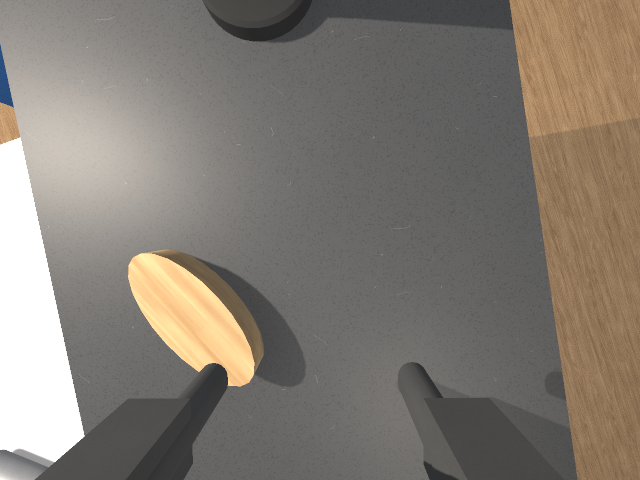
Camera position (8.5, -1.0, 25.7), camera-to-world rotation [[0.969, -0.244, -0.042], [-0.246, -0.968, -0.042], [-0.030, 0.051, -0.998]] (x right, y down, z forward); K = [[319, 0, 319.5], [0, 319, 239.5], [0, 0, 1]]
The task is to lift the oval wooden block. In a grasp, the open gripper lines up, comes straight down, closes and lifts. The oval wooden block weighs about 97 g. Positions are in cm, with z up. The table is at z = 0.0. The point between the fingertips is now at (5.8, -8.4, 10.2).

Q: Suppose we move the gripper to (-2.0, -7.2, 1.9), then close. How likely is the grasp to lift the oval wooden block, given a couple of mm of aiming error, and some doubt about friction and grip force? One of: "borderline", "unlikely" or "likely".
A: likely

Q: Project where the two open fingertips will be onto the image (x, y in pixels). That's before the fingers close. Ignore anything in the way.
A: (162, 336) and (271, 335)

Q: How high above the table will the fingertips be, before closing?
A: 1.9 cm
